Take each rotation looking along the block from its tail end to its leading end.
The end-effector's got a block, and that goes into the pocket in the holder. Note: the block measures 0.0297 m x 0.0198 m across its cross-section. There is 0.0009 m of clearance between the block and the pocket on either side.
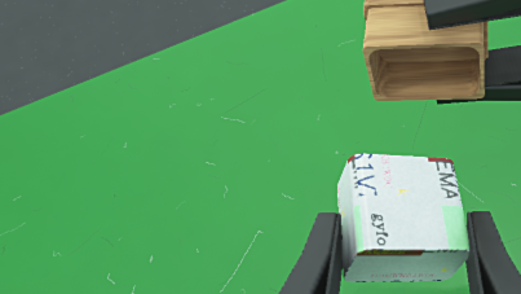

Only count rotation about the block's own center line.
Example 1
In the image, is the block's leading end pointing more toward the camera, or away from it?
away
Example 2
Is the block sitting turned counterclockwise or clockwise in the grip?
clockwise
